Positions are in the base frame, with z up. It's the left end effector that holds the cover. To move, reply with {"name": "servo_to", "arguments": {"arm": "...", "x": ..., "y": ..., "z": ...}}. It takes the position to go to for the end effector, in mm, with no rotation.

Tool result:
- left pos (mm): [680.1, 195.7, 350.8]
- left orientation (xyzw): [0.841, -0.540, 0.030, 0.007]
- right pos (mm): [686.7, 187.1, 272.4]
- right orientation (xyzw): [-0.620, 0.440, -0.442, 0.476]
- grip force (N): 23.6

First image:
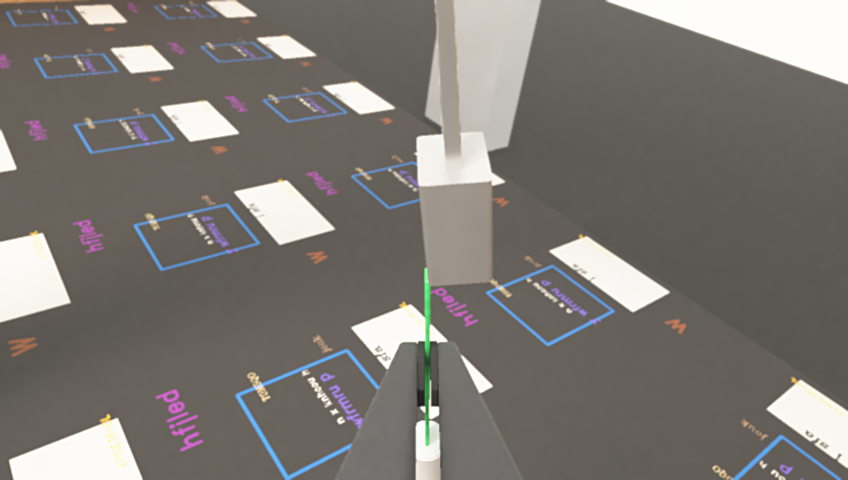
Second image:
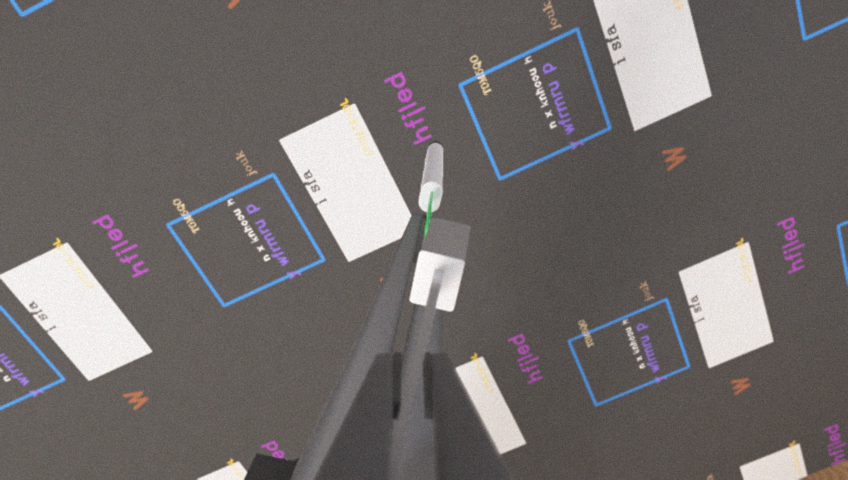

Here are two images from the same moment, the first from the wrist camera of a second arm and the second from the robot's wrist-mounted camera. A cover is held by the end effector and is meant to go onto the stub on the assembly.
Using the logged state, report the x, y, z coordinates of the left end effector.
[680.1, 195.7, 350.8]

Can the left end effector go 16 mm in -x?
{"name": "servo_to", "arguments": {"arm": "left", "x": 664.1, "y": 195.7, "z": 350.8}}
